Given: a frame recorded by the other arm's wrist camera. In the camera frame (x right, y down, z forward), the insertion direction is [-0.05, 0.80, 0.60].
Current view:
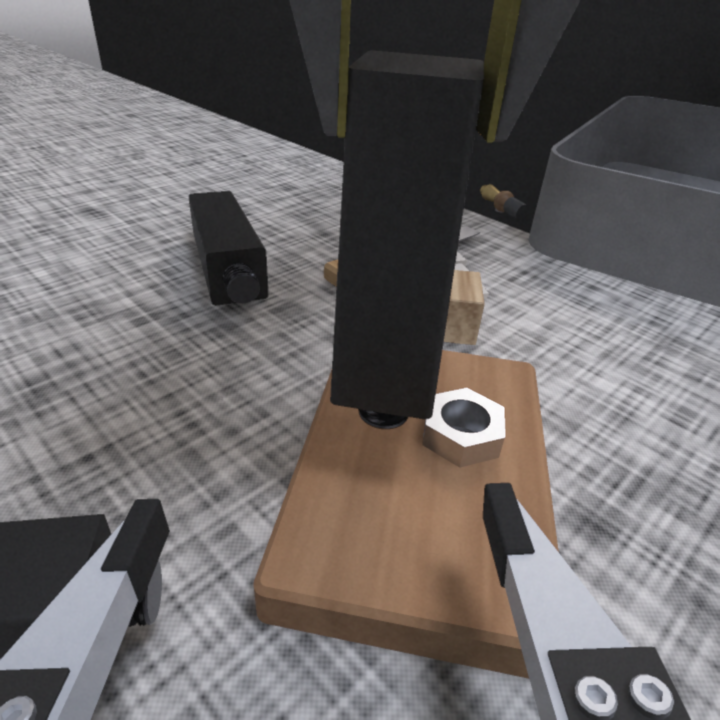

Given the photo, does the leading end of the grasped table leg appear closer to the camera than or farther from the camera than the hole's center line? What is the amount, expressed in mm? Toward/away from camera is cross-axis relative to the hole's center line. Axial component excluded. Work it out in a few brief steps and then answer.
Bottom at (383, 412), hole at (465, 415)
Gap along the axis ≈ 7.2 mm
Pushed straight in, it lands at (381, 430)
Its miss has a component of 29.3 px closer to the camera
Scale that way ≈ 2.12 px/mm
Offset = 29.3 / 2.12 = 13.8 mm
Answer: 13.8 mm closer
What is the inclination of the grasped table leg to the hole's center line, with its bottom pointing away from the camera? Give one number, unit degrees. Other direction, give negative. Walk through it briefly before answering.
Bottom at (383, 412)
50 mm back along its center line: (399, 263)
If it were straight, that would be at (399, 264)
The difference has a component of 0.0 px closer to the camera
At about 1.86 px/mm, that's 0.0 / 1.86 = 0.0 mm
Its rear end leans asin(0.0 / 50) = 0° that way
Answer: 0
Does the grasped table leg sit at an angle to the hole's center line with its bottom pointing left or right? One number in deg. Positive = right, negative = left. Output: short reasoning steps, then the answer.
Bottom at (383, 412)
50 mm back along its center line: (399, 263)
If it were straight, that would be at (399, 264)
The difference has a component of 0.3 px left
At about 4.0 px/mm, that's 0.3 / 4.0 = 0.1 mm
Its rear end leans asin(0.1 / 50) = 0° that way
Answer: 0
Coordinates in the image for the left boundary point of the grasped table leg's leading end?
(360, 408)
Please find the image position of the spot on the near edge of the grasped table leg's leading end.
(379, 428)
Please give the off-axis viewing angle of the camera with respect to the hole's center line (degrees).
49
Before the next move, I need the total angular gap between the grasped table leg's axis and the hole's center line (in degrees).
0
